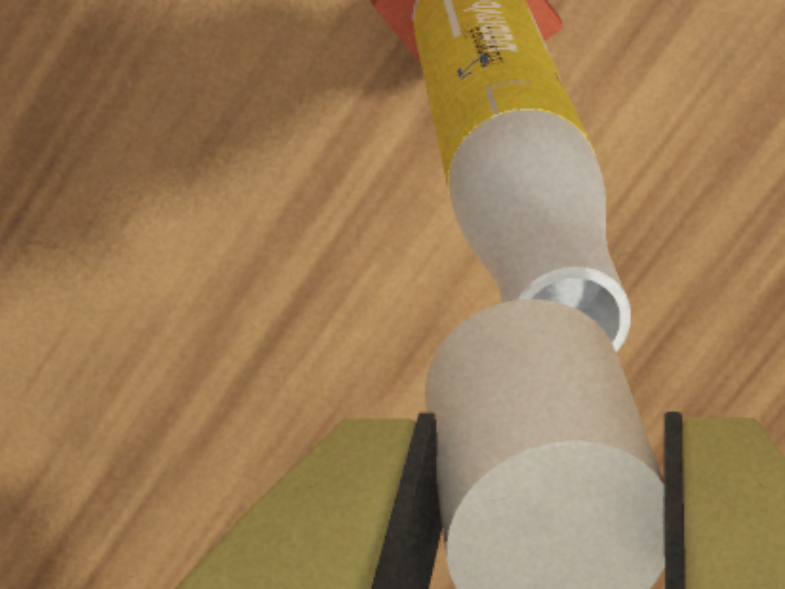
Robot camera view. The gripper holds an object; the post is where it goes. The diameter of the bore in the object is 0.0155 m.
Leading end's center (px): (523, 385)
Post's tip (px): (570, 323)
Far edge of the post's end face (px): (585, 373)
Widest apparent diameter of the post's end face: 123 px
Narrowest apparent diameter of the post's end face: 106 px
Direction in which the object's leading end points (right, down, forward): [-0.19, -0.35, 0.92]
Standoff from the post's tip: 20.3 mm
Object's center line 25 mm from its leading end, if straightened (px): (561, 538)
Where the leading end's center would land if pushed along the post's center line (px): (499, 290)
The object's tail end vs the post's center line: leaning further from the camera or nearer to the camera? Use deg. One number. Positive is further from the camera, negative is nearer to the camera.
0
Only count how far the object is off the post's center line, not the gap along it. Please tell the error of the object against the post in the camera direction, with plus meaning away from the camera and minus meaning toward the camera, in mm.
-6.8 mm
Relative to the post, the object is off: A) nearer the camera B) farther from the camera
A
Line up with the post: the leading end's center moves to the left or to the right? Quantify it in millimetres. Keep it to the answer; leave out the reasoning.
Right, 6.8 mm
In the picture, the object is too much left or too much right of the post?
Too much left
